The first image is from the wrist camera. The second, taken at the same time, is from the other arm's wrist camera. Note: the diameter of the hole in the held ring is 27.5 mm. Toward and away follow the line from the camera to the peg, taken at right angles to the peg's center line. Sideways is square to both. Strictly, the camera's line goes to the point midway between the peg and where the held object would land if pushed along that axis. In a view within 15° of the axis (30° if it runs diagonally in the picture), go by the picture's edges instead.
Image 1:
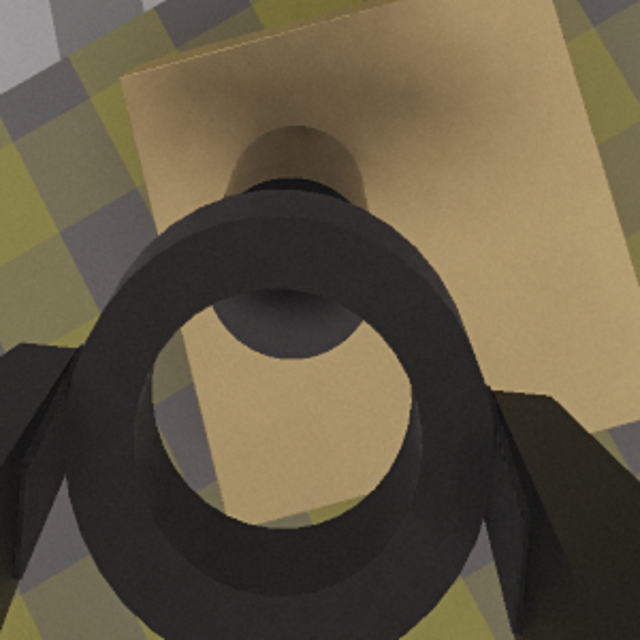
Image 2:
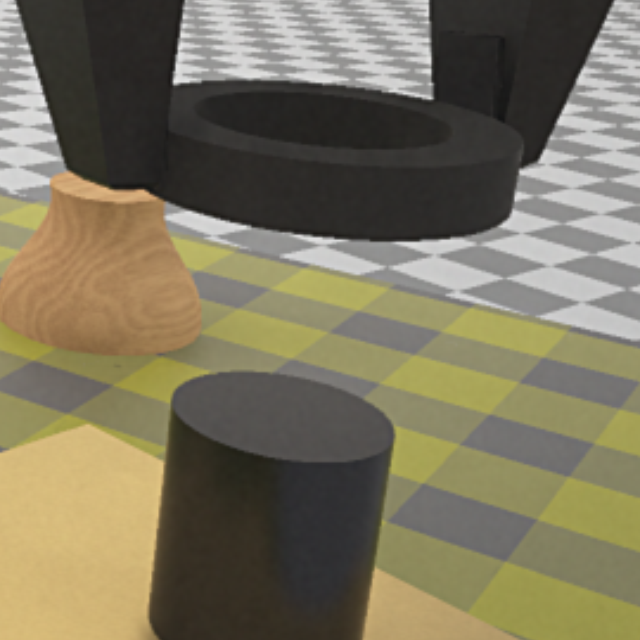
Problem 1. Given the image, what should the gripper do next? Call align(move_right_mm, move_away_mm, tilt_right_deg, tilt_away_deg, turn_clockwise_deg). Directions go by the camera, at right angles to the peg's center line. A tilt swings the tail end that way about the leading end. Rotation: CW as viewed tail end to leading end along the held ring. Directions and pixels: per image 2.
align(0.0, 0.0, 0, 0, 0)
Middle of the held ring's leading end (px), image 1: (281, 388)
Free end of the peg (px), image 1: (290, 267)
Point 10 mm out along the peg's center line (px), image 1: (288, 302)
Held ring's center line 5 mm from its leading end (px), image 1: (278, 420)
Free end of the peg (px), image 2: (280, 413)
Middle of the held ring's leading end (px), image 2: (311, 185)
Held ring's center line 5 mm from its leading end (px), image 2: (317, 143)
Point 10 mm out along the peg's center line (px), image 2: (291, 335)
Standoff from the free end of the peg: 28.4 mm
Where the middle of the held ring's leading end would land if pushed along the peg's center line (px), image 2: (280, 413)
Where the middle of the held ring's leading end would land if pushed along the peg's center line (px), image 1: (290, 267)
